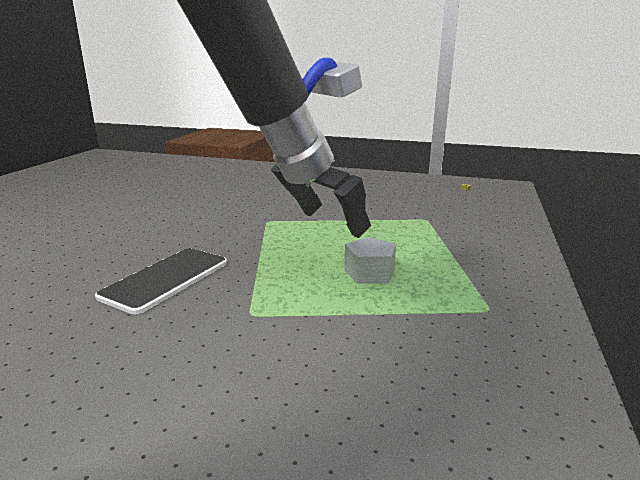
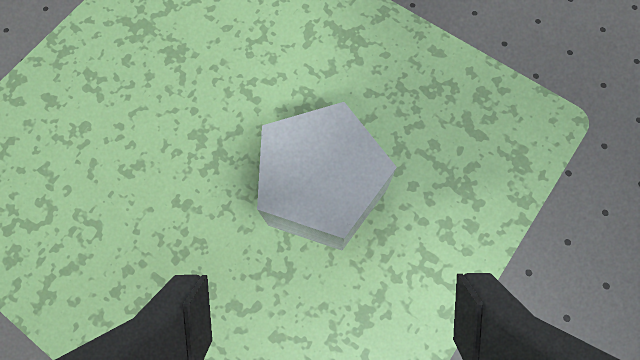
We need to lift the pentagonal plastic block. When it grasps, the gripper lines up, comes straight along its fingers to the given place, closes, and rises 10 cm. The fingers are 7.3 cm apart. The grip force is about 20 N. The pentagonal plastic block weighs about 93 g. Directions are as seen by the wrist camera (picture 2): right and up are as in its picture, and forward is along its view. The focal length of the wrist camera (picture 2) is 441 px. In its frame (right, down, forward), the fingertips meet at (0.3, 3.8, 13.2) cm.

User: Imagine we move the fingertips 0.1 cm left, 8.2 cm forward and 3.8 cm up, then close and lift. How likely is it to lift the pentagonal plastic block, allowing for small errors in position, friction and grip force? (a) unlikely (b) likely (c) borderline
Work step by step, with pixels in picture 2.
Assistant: Open fingertips: (251, 180) and (401, 178)
Their height above the table: 2.2 cm
Way in: clear.
The fingers overlap it by 2.3 cm from their tips.
Width at the pads: 6.2 cm
Once gripped, the pads press on it head-on.
Weight: about 93 g
Center of mass: (321, 178)
The pads can hold that.
Answer: b

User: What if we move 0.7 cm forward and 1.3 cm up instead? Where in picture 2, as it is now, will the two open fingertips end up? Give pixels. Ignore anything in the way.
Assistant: (215, 260) and (448, 258)

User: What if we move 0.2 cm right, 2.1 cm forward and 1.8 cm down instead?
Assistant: (229, 340) and (440, 339)

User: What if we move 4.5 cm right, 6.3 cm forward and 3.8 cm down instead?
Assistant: (347, 351) and (513, 351)
